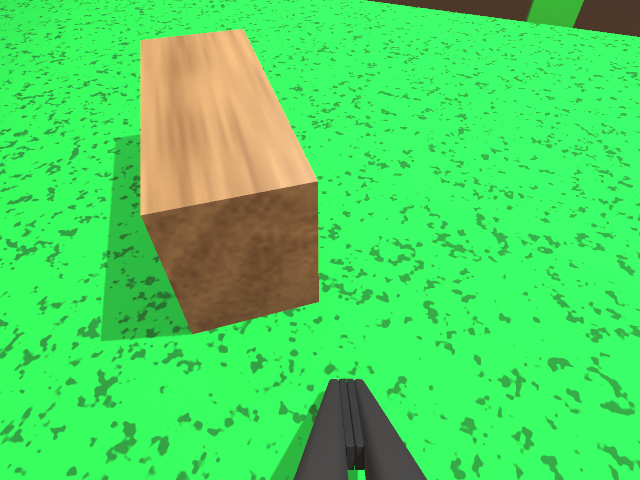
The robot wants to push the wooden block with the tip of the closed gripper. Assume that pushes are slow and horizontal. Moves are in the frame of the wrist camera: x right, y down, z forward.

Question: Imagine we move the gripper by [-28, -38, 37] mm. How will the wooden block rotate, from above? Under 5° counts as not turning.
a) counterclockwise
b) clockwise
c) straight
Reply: c

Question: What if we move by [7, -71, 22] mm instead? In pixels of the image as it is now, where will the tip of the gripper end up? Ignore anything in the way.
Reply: [359, 183]

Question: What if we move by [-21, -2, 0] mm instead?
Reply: [282, 382]

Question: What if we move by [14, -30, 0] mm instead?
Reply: [386, 297]

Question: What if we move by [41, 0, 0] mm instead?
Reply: [470, 387]
